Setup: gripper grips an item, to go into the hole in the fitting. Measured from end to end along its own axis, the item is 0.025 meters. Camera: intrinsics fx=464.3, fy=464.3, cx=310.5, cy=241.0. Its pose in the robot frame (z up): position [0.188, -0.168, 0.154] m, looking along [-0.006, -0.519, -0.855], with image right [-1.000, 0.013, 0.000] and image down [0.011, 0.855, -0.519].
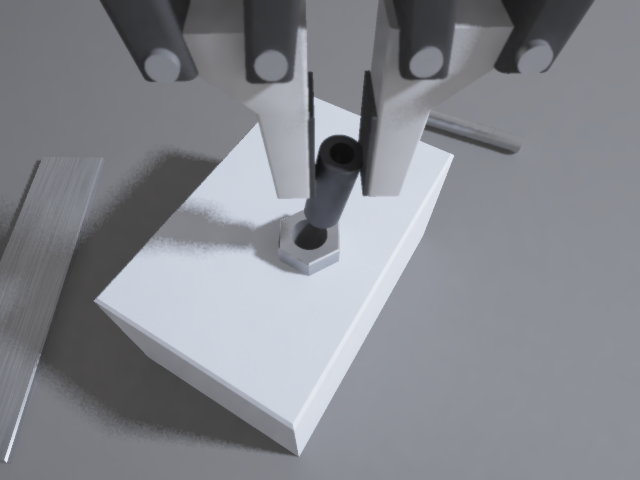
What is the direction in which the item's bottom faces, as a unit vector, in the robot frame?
[0.12, -0.16, -0.98]

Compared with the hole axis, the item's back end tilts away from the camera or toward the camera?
toward

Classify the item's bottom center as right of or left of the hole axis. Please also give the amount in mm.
right, 3 mm

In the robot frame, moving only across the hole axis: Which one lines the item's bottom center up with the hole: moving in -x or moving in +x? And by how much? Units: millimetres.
+x, 3 mm

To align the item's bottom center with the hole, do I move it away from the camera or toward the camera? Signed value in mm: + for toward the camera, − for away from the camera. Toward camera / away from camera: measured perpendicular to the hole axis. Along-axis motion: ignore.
-1
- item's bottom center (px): x=322, y=211
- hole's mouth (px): x=309, y=234
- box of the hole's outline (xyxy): [291, 219, 327, 249]
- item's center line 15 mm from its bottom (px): x=332, y=180
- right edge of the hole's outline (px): x=327, y=234
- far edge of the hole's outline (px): x=309, y=219
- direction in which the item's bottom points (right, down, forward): [-0.12, 0.38, 0.92]
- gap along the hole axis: 11 mm
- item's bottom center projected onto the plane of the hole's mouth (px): x=321, y=236
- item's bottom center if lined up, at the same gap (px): x=309, y=209
